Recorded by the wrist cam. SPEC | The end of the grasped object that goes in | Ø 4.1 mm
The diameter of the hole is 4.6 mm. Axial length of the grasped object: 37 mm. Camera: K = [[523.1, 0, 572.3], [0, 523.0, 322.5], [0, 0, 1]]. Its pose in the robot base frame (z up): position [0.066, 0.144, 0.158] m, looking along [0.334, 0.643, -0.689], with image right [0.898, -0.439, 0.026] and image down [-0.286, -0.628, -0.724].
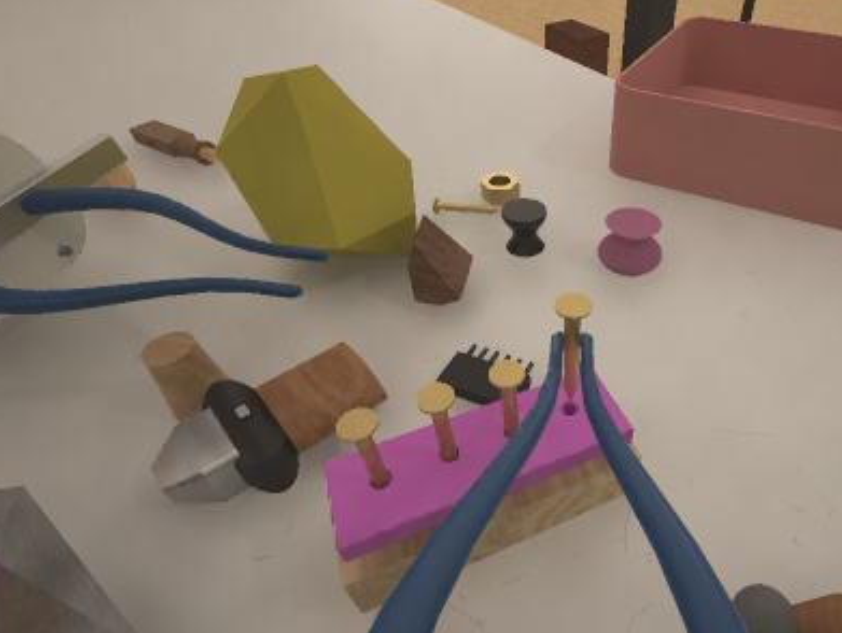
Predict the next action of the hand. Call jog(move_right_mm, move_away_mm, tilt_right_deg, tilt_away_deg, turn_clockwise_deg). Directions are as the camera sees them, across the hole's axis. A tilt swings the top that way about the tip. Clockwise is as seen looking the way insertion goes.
jog(0.0, 0.0, 0, 0, 0)

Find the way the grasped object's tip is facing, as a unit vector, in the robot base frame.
[0.00, 0.00, -1.00]

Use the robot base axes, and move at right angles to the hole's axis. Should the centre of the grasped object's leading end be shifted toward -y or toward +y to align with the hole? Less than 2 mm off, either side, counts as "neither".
neither

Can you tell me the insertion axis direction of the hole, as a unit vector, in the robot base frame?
[0.00, 0.00, -1.00]

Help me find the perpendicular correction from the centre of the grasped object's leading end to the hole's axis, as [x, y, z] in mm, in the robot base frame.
[0.0, 0.1, 0.0]
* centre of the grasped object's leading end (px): (570, 400)
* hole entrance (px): (569, 408)
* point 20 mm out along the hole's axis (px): (571, 362)
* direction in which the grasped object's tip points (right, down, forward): [-0.02, 0.72, 0.69]
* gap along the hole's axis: 3.8 mm
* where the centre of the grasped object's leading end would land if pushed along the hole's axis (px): (569, 408)
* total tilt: 0 degrees
